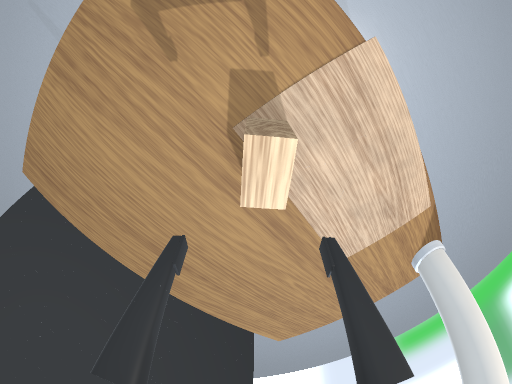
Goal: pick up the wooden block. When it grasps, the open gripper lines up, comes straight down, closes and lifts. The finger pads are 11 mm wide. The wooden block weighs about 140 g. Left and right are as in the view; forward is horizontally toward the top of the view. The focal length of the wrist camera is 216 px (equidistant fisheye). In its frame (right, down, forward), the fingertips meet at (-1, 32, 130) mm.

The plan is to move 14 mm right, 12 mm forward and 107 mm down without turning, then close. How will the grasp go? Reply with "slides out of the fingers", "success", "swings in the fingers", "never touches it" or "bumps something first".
success

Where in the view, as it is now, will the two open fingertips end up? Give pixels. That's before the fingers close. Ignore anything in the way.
(226, 157) and (309, 158)

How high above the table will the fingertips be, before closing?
43 mm

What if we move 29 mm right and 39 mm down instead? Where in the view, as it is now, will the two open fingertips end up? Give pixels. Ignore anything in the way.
(236, 205) and (343, 206)

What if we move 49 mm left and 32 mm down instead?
(141, 209) and (245, 212)
